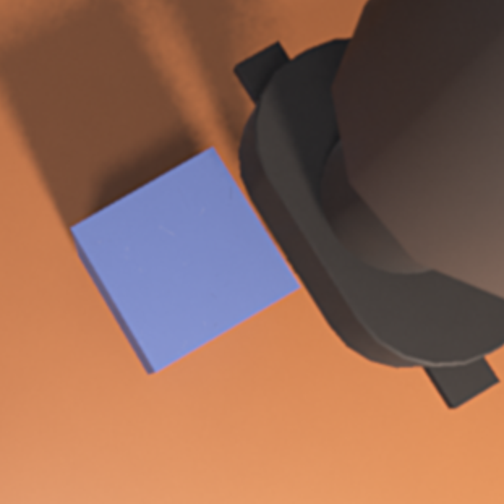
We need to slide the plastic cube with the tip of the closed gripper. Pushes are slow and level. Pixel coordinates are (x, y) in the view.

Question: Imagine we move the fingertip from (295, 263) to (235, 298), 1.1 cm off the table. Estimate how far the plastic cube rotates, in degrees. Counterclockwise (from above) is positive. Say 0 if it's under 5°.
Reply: -14
